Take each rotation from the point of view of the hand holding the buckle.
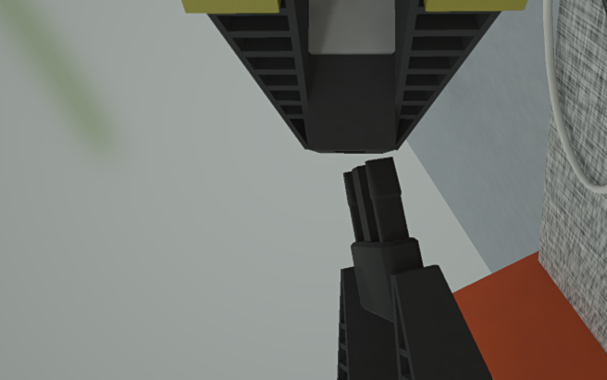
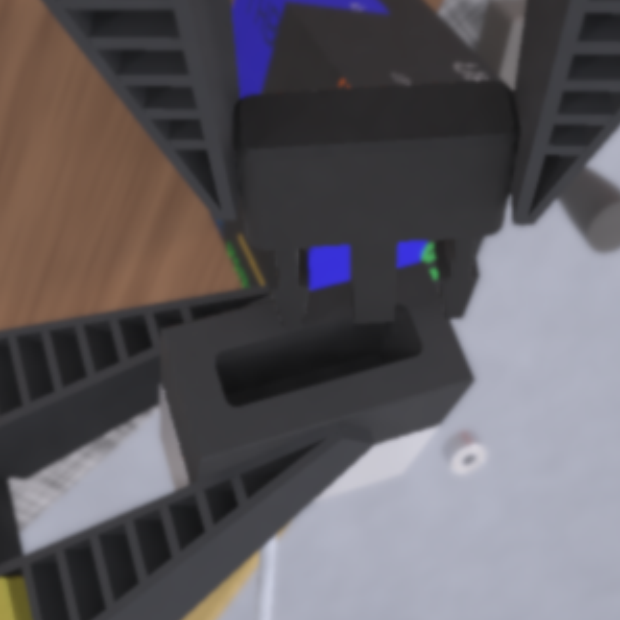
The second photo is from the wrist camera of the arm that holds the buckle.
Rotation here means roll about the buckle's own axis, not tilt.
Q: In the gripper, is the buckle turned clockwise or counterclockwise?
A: Counterclockwise

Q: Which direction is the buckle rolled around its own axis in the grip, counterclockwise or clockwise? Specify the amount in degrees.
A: 6° counterclockwise
